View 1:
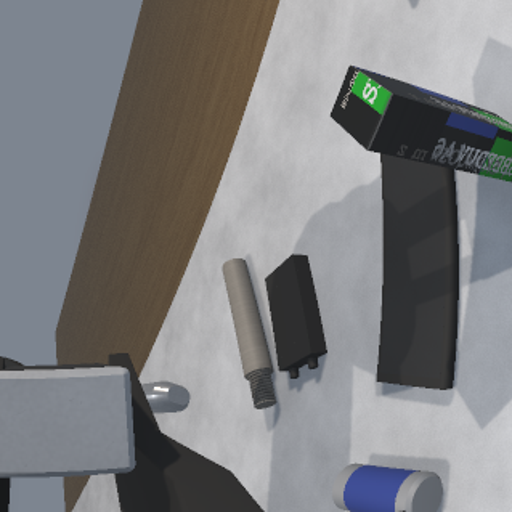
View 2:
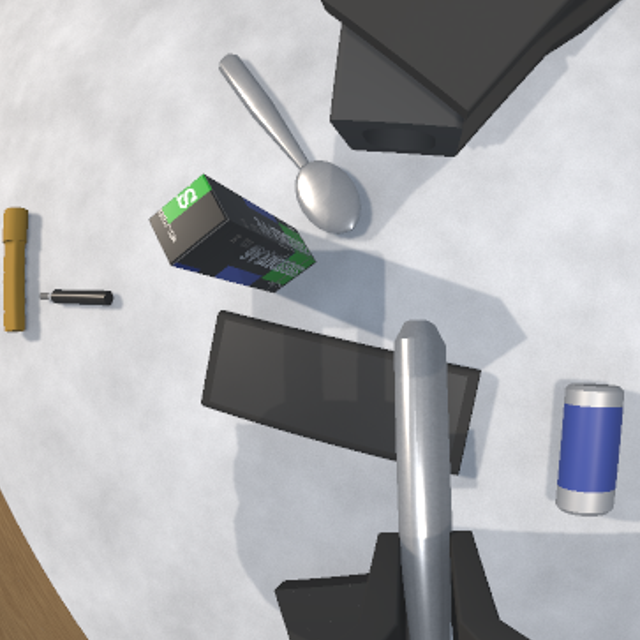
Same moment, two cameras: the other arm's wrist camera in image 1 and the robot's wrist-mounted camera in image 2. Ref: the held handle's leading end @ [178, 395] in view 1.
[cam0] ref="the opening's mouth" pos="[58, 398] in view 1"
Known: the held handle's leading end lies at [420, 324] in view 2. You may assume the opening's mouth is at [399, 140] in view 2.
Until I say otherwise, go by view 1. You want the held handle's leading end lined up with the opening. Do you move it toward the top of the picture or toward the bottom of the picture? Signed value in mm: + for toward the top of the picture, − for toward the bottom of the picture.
2.6
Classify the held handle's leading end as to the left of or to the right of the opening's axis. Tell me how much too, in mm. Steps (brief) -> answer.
Leading end at [178, 395], opening at [58, 398]
Gap along the axis ≈ 29.0 mm
Pushed straight in, it lands at [207, 403]
Its miss has a component of 150.1 px to the right
Scale that way ≈ 4.36 px/mm
Offset = 150.1 / 4.36 = 34.4 mm
Answer: 34.4 mm right
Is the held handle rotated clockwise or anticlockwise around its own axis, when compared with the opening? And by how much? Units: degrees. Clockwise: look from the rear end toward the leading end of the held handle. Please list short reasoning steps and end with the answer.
Across its leading end, its midline runs from [177, 403] to [180, 387]
Matched to the opening, that would run from [179, 403] to [178, 387]
So it's rolled about 22° anticlockwise
Answer: 22° anticlockwise
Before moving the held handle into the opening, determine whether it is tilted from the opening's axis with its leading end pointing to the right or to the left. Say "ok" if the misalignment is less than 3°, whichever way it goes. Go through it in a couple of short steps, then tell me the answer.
Leading end at [178, 395]
10 mm back along its center line: [160, 397]
If it were straight, that would be at [171, 393]
The difference has a component of 11.0 px to the left
At about 3.23 px/mm, that's 11.0 / 3.23 = 3.4 mm
Its rear end leans asin(3.4 / 10) = 20° that way, so its leading end points to the right
Answer: Right
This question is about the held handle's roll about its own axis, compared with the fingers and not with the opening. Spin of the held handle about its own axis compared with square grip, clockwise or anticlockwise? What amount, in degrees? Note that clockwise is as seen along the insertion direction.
22° anticlockwise
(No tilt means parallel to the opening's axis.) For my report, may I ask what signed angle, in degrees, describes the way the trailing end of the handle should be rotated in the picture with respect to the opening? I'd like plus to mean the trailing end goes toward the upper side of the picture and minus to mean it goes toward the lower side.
+6°
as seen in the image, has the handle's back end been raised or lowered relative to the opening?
it's been lowered.
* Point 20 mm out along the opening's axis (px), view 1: [58, 392]
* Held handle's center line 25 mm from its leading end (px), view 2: [423, 452]
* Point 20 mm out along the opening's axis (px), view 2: [387, 287]
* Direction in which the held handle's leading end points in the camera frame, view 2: [-0.04, -0.96, 0.28]
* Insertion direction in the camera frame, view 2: [0.08, -1.00, -0.06]
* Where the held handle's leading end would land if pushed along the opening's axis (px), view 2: [431, 176]
